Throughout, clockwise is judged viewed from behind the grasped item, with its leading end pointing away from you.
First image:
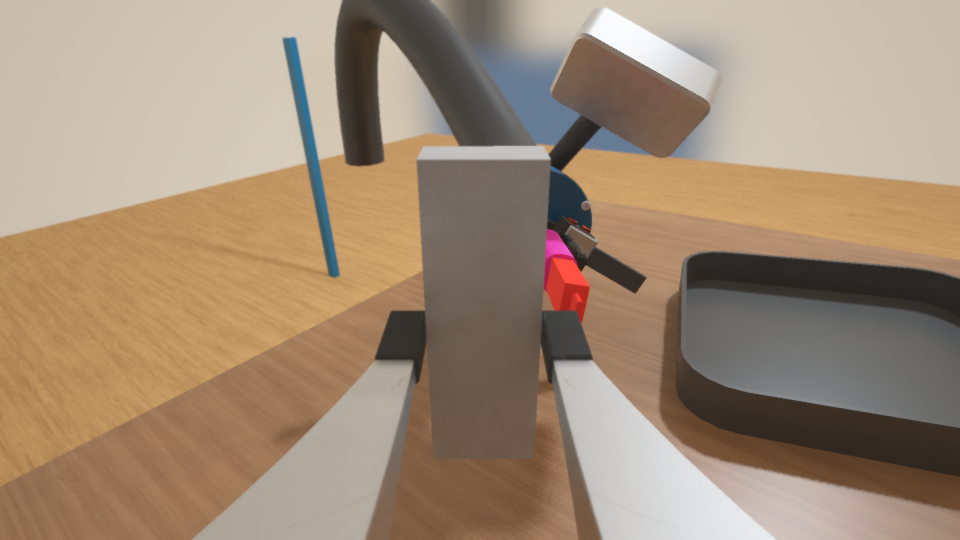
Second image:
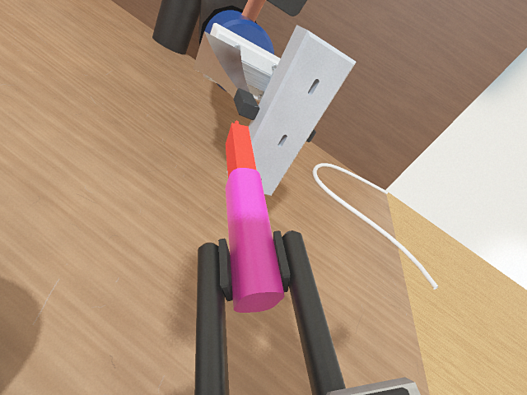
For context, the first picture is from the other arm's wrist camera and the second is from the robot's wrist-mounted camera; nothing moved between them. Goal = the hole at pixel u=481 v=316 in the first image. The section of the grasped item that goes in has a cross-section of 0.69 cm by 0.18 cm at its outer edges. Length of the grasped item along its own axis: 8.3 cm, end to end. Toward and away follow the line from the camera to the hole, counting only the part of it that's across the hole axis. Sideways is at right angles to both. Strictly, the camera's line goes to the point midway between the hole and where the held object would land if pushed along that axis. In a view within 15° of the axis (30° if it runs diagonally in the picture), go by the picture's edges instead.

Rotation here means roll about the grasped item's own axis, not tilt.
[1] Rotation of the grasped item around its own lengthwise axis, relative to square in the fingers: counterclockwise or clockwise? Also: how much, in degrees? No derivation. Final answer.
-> clockwise, 22°
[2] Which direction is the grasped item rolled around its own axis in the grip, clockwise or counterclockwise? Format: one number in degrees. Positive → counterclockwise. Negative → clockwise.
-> -22
